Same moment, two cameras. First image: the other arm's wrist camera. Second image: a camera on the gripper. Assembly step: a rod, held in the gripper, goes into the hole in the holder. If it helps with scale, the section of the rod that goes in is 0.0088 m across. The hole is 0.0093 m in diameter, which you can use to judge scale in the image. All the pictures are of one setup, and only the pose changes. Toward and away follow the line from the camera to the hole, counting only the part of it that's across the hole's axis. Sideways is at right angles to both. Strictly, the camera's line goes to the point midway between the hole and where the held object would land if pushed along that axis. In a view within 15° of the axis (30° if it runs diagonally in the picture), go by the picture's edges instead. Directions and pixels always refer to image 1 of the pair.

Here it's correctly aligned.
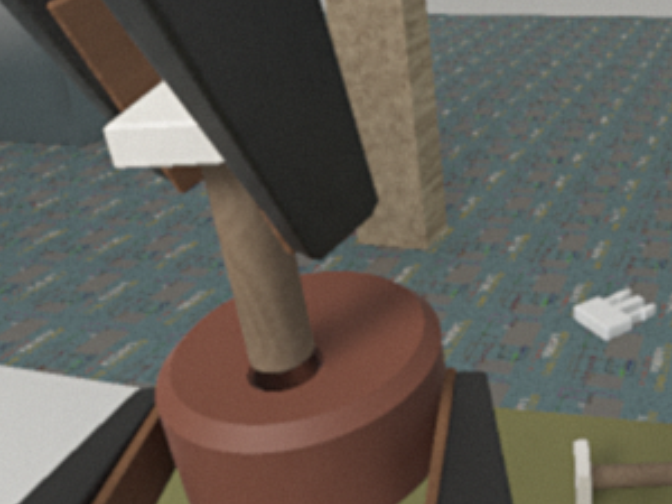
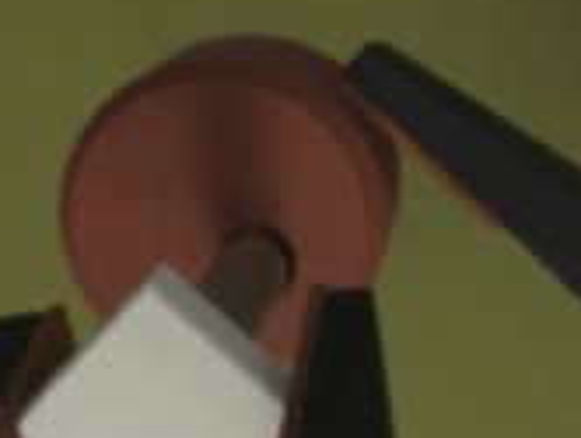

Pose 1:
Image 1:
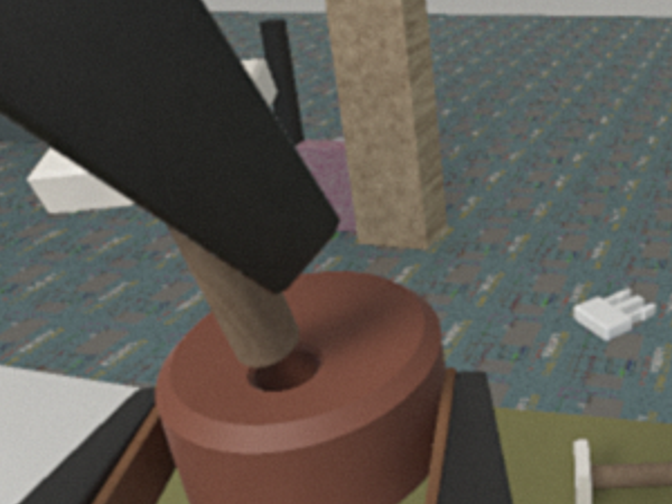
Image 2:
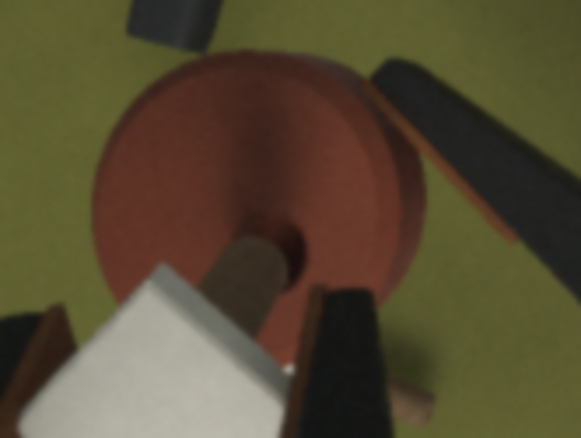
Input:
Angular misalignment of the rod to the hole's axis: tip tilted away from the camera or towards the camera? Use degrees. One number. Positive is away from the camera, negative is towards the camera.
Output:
+11
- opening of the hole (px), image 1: (285, 366)
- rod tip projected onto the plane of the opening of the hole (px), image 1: (275, 369)
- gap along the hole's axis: 4.1 mm
